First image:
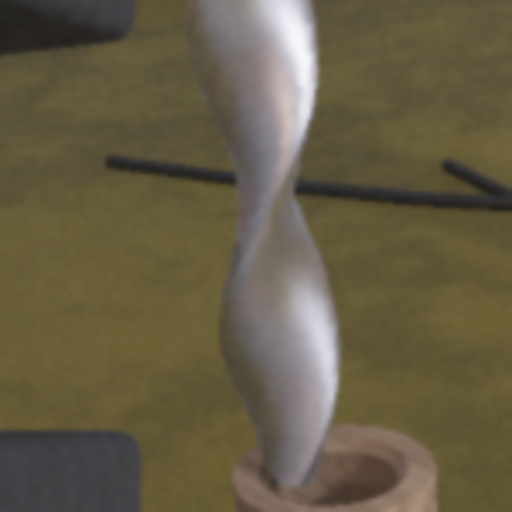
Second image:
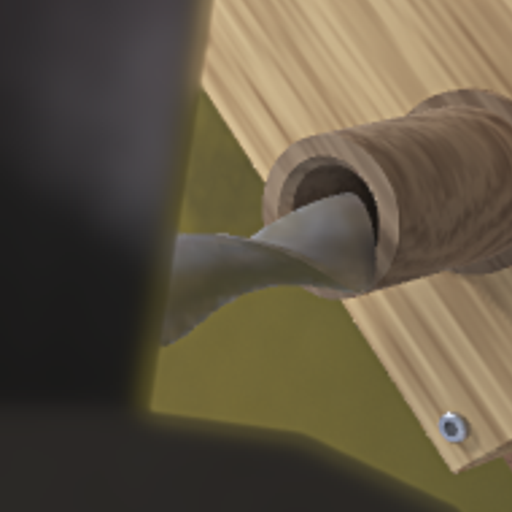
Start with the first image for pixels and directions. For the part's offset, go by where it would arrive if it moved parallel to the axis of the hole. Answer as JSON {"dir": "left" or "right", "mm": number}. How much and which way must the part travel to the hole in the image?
{"dir": "right", "mm": 4.6}
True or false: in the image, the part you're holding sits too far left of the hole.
True
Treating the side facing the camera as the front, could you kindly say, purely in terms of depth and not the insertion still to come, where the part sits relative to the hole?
Behind it
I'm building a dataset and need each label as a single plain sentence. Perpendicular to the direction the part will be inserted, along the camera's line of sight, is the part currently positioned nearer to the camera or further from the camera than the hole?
It is positioned further from the camera.
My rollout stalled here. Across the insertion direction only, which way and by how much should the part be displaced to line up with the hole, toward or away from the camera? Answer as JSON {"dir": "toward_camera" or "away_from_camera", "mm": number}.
{"dir": "toward_camera", "mm": 2.7}
